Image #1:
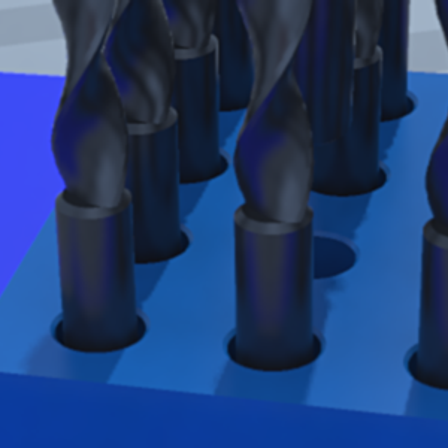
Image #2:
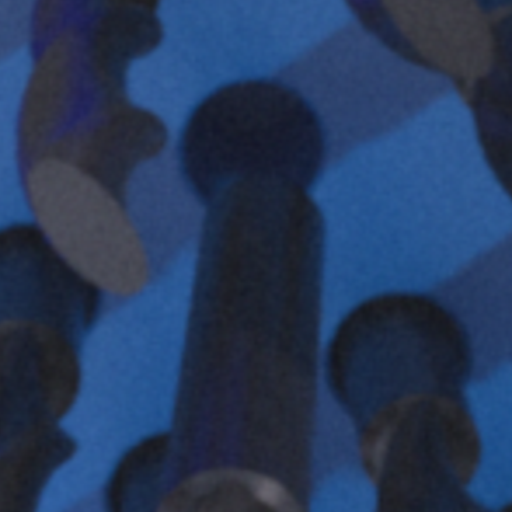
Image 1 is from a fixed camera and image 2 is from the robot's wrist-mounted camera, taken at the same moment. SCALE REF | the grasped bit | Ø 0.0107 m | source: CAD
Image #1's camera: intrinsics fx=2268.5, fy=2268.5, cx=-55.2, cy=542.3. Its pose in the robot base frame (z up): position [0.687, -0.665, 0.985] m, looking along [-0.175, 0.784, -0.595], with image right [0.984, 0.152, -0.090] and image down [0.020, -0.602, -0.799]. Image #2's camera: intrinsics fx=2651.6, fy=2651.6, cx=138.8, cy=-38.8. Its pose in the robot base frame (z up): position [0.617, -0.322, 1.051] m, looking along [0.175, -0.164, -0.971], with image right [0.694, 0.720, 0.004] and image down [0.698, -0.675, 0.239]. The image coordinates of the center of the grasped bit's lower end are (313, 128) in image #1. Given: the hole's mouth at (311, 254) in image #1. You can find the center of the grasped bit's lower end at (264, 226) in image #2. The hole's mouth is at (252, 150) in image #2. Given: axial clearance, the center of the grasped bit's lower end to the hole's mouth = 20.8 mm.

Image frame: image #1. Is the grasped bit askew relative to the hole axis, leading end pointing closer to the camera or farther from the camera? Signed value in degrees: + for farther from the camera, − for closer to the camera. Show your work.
If it were straight, the grasped bit would be seen about 63° from end-on
It's seen about 54° from end-on
Its rear end leans 63 - 54 = 9° closer to the camera, so its leading end points farther from the camera
=> +9
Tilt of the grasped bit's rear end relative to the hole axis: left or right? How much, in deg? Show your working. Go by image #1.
Leading end at (313, 128)
10 mm back along its center line: (315, 69)
If it were straight, that would be at (313, 63)
The difference has a component of 1.6 px right
At about 7.22 px/mm, that's 1.6 / 7.22 = 0.2 mm
Its rear end leans asin(0.2 / 10) = 1° that way, so its leading end points left
=> 1° right
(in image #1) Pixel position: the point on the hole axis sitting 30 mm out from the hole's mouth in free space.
(312, 68)
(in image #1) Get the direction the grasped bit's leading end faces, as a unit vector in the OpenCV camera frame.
[0.09, 0.69, 0.72]
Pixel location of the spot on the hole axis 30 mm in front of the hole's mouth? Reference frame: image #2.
(269, 262)
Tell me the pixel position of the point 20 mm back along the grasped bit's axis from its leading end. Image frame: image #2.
(252, 341)
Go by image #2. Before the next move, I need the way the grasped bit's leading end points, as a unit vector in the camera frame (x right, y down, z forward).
[0.09, -0.36, 0.93]
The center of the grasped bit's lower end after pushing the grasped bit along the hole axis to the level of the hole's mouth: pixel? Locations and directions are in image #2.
(253, 151)
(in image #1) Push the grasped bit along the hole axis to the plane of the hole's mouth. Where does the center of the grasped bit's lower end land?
(312, 254)
